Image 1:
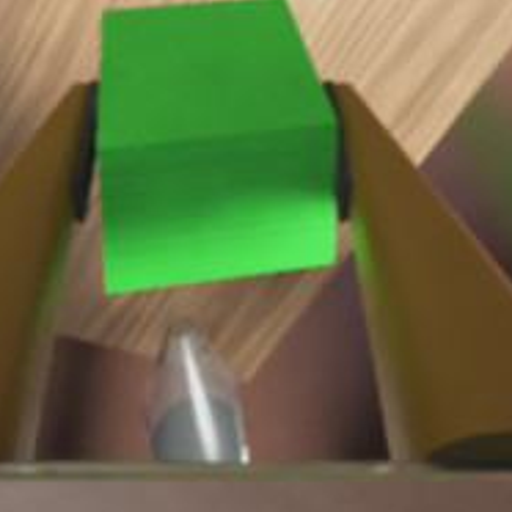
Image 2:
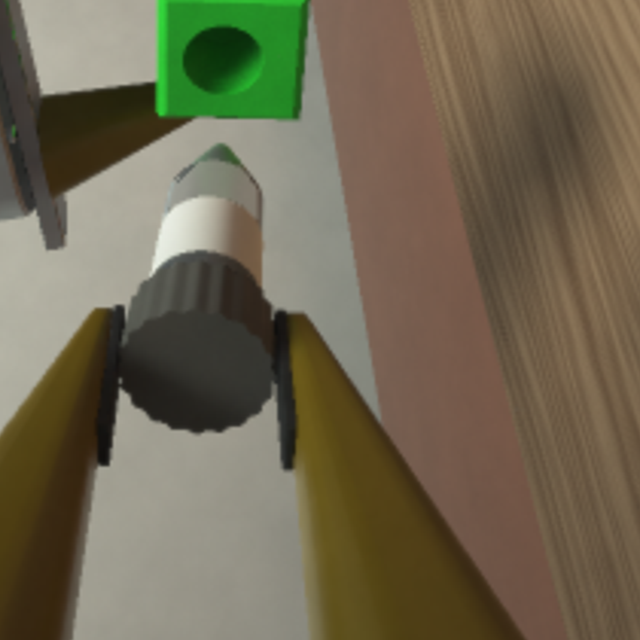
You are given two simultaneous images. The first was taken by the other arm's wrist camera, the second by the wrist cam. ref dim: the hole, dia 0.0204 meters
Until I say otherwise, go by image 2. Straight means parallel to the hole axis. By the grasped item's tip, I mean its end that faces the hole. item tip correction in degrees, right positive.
-4
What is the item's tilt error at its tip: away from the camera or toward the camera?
The tip is off by 5° away from the camera.
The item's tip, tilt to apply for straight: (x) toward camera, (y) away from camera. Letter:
x
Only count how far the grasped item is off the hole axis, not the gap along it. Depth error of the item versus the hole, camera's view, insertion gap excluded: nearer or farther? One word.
farther
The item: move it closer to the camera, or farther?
Closer
